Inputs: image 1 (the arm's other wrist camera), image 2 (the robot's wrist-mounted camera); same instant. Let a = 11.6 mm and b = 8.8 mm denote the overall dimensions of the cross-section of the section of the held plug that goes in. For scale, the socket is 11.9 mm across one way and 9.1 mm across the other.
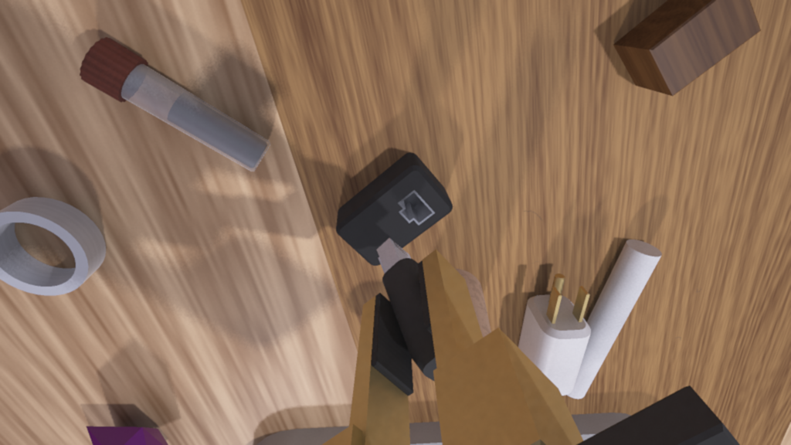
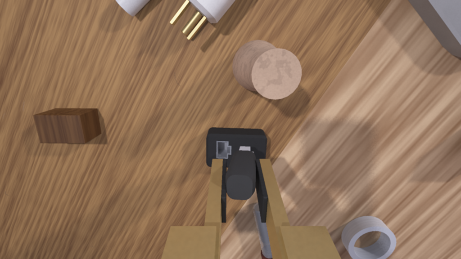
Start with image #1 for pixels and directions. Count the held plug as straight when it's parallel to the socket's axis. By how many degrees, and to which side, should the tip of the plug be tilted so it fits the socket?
10° to the right

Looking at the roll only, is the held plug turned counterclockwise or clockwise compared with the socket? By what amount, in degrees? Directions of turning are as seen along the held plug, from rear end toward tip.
2° counterclockwise

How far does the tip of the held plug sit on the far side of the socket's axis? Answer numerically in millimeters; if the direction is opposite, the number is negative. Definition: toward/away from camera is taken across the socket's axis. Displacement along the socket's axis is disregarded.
9.5

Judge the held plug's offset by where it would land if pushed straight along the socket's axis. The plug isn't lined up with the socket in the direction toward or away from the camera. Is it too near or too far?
Too far
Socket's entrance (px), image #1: (416, 208)
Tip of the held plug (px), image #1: (392, 251)
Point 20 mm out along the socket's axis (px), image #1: (423, 233)
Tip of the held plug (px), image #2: (245, 154)
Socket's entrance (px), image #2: (222, 149)
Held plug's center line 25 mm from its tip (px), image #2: (243, 166)
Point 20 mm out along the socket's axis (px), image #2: (221, 162)
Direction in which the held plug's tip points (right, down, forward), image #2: [0.11, -0.14, 0.98]
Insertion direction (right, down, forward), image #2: [0.00, -0.30, 0.95]
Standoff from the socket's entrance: 12.7 mm
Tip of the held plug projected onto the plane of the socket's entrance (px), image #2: (244, 147)
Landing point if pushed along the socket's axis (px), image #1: (390, 234)
